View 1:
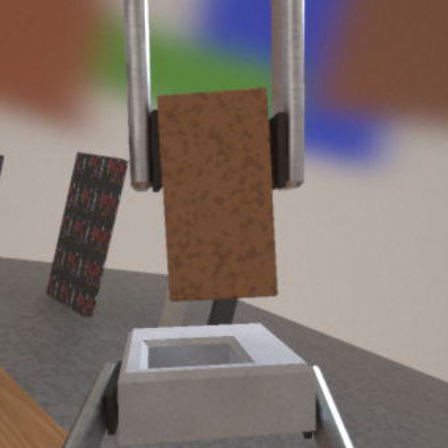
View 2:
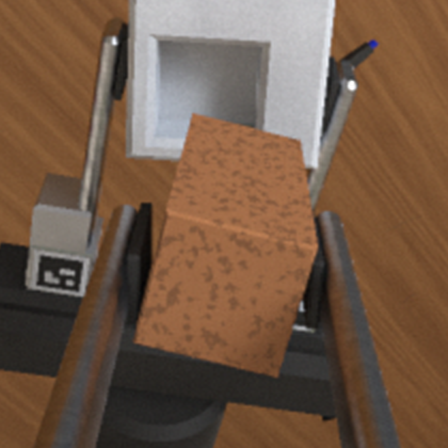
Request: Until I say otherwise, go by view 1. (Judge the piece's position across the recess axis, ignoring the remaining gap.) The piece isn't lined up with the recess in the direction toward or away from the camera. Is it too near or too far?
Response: Too near
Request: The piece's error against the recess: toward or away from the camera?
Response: Toward
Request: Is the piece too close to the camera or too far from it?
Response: Too close
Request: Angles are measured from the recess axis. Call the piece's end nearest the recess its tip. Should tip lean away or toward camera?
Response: away
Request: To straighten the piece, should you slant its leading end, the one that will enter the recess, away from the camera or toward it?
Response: away
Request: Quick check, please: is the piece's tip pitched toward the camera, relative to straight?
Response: Yes
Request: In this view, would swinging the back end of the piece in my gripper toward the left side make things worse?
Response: Yes
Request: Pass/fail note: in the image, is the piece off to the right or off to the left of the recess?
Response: Off to the right
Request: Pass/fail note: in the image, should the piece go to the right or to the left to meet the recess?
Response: To the left
